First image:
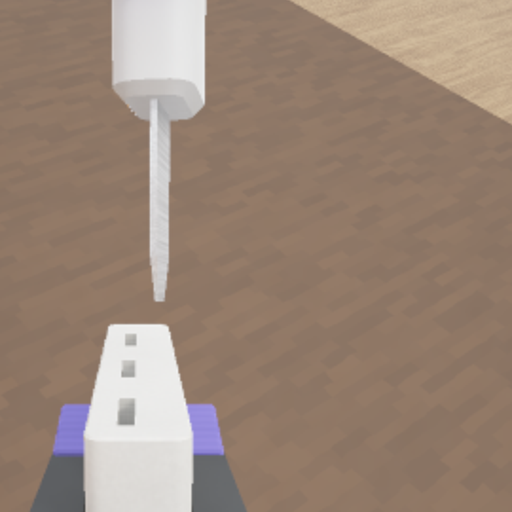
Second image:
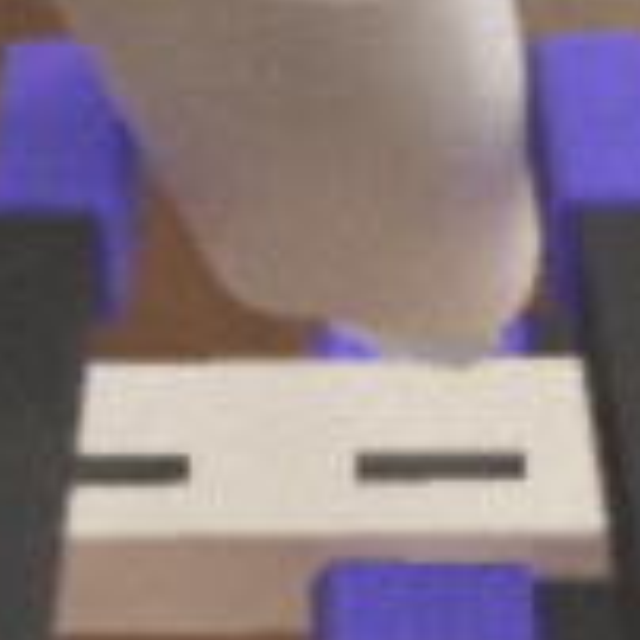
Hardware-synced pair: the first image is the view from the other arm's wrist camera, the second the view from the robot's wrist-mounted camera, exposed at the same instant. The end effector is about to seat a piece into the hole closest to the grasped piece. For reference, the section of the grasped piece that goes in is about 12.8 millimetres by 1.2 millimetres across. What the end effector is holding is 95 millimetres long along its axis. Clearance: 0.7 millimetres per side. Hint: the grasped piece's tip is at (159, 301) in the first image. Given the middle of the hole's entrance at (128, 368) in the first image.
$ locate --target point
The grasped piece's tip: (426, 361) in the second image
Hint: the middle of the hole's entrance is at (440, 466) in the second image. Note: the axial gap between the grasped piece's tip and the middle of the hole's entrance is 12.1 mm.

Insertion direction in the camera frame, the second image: [-0.01, 0.42, 0.91]

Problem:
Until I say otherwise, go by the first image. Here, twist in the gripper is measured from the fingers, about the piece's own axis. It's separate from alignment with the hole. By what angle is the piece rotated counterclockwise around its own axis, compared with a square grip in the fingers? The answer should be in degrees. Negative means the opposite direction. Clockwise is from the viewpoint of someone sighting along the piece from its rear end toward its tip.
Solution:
-11.6
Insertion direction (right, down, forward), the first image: [0.00, 0.97, 0.24]
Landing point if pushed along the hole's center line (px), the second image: (422, 399)
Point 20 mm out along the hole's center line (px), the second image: (450, 407)
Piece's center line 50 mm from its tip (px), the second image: (349, 151)
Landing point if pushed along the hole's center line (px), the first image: (159, 366)
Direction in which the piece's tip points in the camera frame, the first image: [0.00, 0.99, 0.11]

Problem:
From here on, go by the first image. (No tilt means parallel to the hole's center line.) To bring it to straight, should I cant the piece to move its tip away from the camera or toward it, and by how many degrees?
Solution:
Tip away from the camera, 7.3°

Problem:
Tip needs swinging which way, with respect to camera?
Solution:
Away from the camera.

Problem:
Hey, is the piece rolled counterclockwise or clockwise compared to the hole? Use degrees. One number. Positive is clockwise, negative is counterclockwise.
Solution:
11.6

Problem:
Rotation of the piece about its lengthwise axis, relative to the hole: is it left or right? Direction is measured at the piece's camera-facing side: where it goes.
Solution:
Left
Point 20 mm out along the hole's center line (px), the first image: (128, 258)
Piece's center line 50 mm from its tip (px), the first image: (160, 11)
